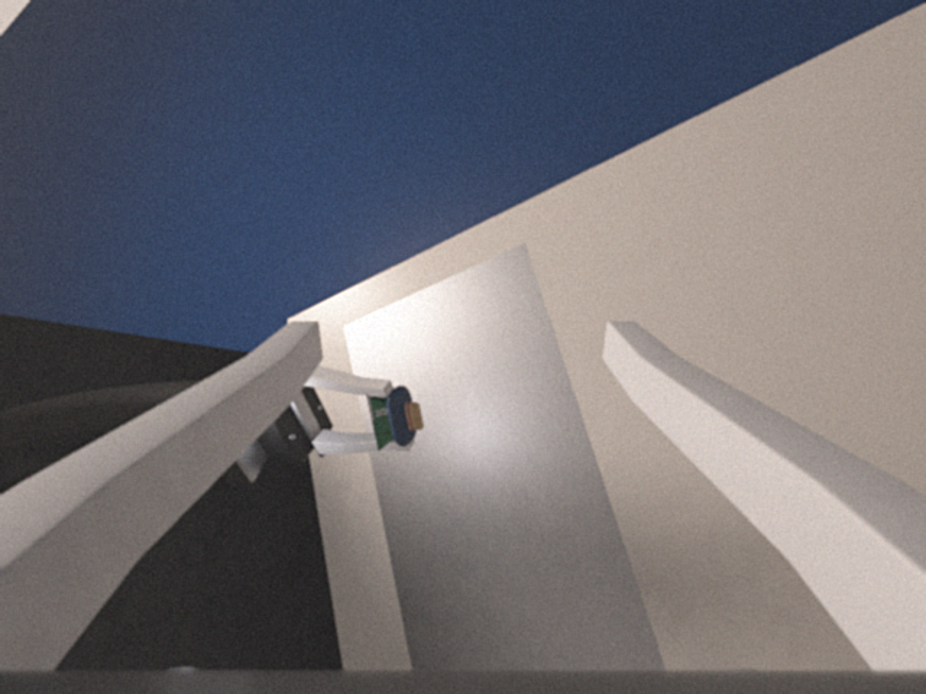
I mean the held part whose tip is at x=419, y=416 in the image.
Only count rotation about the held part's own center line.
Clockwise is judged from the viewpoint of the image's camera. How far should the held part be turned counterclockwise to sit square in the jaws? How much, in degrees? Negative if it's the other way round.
+18
